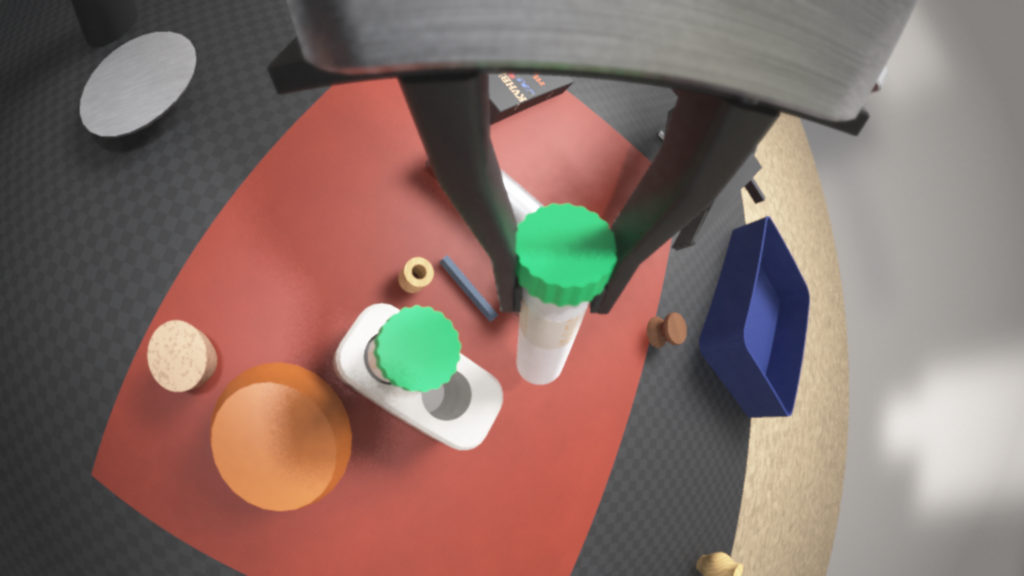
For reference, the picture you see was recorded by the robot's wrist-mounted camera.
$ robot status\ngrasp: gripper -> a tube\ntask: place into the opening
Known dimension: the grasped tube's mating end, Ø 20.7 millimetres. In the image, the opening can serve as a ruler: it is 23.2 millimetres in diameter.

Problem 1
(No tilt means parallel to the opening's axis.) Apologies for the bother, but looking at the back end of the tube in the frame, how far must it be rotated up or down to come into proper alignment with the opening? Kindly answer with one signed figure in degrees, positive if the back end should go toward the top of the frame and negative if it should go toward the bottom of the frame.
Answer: -17°

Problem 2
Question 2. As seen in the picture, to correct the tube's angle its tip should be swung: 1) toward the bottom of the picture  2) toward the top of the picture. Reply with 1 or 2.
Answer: 2

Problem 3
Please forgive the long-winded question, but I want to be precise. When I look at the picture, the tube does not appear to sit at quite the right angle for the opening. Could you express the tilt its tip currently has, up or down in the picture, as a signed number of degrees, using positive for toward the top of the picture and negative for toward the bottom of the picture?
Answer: -17°

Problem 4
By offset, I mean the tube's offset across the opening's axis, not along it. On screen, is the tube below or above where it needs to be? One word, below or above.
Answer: above

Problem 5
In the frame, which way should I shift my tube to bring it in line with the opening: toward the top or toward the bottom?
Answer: bottom

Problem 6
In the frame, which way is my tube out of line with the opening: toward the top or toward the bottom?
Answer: top

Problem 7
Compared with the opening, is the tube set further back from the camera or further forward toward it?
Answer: Further back

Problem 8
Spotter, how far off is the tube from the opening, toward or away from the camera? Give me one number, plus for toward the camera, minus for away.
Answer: -39.4 mm

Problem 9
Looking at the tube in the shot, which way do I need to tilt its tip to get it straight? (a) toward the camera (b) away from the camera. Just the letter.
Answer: a

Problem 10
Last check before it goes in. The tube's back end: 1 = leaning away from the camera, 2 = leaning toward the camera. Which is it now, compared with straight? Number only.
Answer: 2

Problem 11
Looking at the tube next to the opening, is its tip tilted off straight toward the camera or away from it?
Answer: Its tip is tilted off away from the camera.
